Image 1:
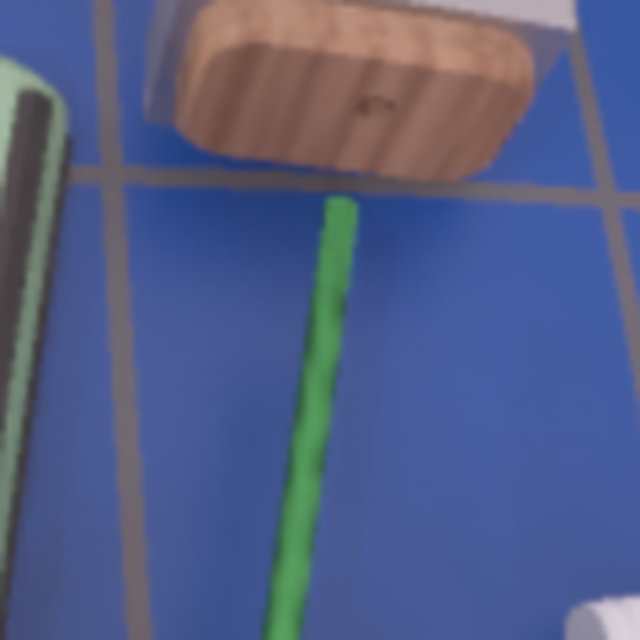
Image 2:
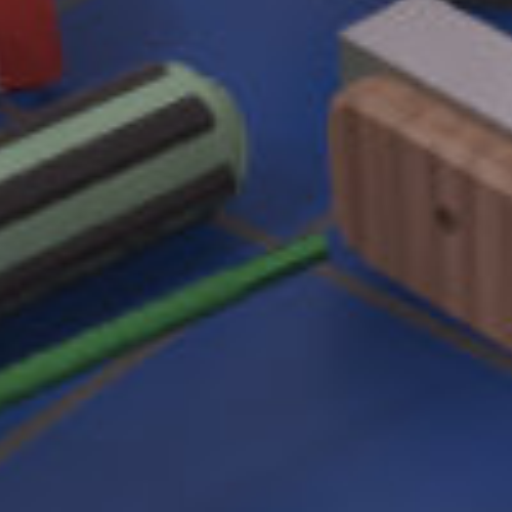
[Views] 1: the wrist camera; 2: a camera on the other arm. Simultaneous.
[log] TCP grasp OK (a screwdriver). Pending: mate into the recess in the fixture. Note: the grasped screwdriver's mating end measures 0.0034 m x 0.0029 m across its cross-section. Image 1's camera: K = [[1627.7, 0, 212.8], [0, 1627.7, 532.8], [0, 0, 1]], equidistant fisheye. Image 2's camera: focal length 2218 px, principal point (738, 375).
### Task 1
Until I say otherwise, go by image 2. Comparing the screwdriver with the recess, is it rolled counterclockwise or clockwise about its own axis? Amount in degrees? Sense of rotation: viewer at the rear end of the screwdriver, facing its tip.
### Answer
Can't tell exactly from this view: probably between 19.0° clockwise and 21.0° counterclockwise. I'd look again from closer, or from another side.
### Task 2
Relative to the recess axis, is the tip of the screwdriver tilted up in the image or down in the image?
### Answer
Down
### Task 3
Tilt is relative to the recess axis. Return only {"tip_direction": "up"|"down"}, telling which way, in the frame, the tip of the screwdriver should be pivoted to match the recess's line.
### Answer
{"tip_direction": "up"}
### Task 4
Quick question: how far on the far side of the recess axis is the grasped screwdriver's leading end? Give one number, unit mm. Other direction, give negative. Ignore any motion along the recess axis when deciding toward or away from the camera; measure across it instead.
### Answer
1
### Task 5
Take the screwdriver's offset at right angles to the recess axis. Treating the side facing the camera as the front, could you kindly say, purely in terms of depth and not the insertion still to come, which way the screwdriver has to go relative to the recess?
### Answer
Toward the front
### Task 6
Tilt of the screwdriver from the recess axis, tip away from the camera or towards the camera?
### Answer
Towards
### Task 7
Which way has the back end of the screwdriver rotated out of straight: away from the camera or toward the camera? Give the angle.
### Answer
Away from the camera, 5.2°
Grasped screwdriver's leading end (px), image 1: (341, 204)
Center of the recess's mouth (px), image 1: (373, 107)
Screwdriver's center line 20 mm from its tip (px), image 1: (316, 391)
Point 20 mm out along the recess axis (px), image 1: (379, 281)
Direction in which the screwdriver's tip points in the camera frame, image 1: [0.15, -0.92, 0.36]
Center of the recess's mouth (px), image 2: (448, 223)
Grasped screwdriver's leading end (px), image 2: (322, 245)
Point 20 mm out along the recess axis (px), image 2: (304, 312)
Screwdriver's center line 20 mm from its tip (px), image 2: (147, 324)
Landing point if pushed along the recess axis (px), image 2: (419, 187)
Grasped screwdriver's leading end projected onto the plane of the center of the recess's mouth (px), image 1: (339, 88)
